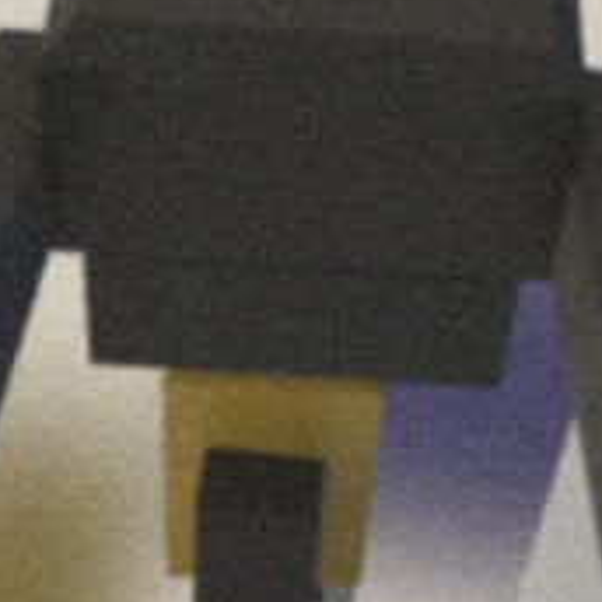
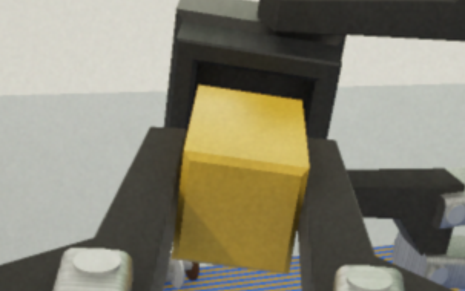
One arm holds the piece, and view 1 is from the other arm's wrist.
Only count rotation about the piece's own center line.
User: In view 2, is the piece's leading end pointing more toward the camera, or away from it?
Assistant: Away
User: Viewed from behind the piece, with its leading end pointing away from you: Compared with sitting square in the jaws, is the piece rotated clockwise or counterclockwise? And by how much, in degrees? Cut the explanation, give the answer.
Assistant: Clockwise, 4.4°
